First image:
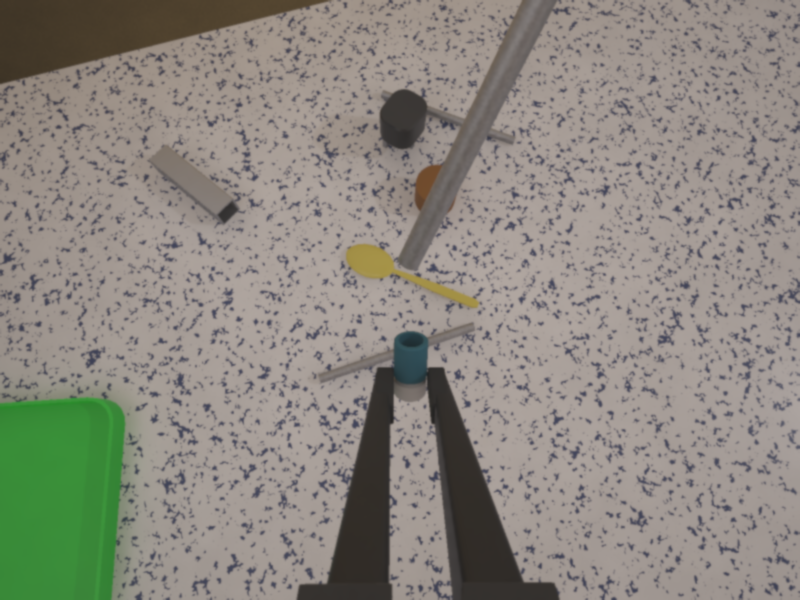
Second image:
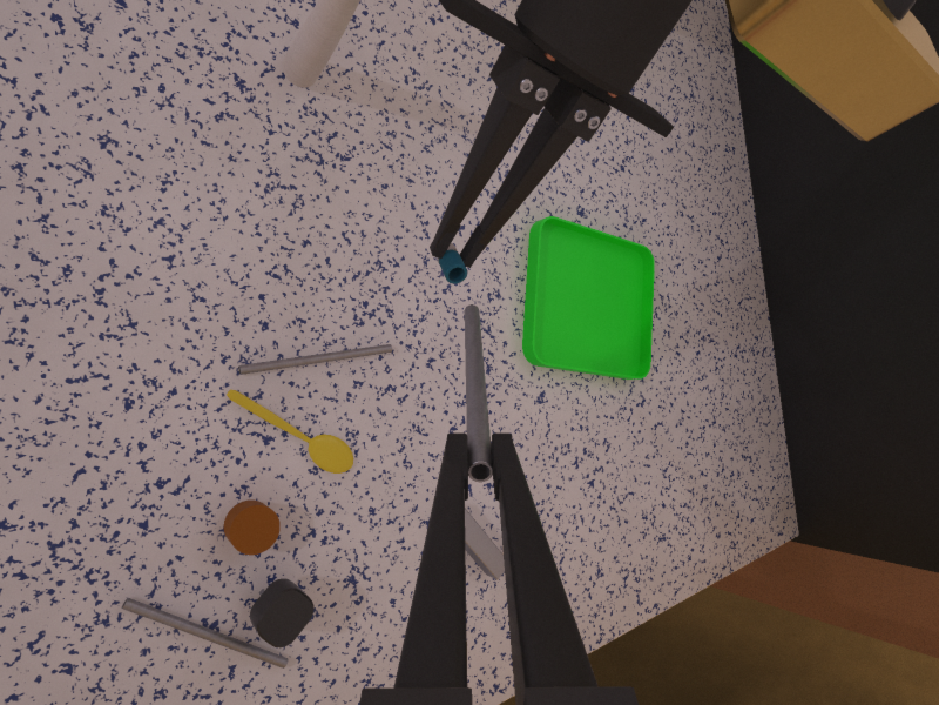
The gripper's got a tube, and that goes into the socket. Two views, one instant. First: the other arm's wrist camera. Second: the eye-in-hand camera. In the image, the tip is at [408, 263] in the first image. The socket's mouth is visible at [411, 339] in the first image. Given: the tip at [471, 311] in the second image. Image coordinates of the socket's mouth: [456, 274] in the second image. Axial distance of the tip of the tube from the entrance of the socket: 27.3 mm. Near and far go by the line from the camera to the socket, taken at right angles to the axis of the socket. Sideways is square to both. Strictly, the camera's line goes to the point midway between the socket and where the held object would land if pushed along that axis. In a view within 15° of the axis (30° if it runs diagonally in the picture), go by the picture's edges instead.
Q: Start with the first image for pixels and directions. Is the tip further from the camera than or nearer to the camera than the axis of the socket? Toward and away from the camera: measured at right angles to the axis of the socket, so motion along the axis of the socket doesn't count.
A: further
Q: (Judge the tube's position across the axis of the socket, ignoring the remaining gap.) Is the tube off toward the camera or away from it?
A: away
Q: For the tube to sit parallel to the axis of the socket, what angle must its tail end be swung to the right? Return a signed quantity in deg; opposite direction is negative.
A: -21.9
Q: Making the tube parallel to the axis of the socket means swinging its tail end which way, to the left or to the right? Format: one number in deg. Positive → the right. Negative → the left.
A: -21.9
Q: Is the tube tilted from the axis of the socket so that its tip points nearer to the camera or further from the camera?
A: further
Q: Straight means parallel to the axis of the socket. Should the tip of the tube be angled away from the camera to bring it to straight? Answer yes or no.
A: no
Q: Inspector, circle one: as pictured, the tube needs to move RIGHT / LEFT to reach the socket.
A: Right
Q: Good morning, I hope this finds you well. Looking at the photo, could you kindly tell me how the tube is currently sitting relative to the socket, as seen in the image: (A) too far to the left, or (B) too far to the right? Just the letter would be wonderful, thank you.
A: A
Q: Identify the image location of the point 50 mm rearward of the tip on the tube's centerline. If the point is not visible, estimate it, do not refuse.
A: [482, 113]
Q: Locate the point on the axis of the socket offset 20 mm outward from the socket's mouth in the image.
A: [412, 287]
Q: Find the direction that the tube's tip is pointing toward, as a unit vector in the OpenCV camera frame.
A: [-0.38, 0.73, 0.57]
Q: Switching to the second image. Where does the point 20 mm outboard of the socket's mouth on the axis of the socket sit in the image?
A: [467, 297]
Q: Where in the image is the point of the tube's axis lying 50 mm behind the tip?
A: [474, 356]
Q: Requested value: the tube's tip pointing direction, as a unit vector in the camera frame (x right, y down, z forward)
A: [-0.02, -0.42, 0.91]
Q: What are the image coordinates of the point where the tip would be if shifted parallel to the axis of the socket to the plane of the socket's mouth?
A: [456, 280]
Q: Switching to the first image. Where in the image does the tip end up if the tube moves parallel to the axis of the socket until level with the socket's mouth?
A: [406, 334]
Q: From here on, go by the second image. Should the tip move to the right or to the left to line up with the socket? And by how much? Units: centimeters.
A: right, 0.13 cm
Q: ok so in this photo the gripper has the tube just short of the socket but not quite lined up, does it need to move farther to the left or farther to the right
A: farther to the right
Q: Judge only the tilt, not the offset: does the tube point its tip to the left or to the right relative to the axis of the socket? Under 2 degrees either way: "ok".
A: right
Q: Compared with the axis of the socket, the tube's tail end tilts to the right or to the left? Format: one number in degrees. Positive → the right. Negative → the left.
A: -7.9
